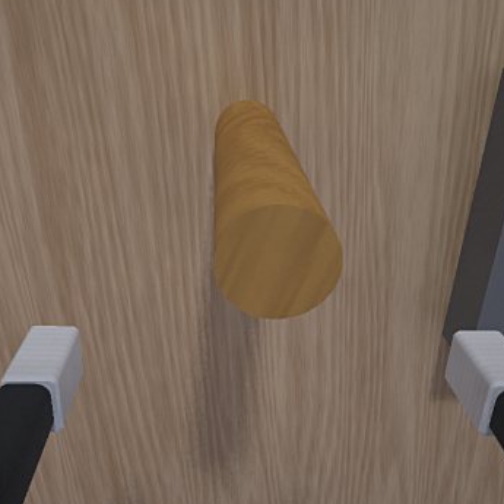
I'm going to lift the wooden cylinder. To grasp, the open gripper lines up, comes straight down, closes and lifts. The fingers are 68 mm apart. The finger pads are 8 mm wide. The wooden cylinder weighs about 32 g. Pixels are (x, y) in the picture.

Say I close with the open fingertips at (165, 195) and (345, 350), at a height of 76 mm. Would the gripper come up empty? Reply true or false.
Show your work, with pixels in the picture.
Way in: clear.
The fingers overlap it by 33 mm from their tips.
They only catch its edge, so the first finger pushes it aside.
Answer: true
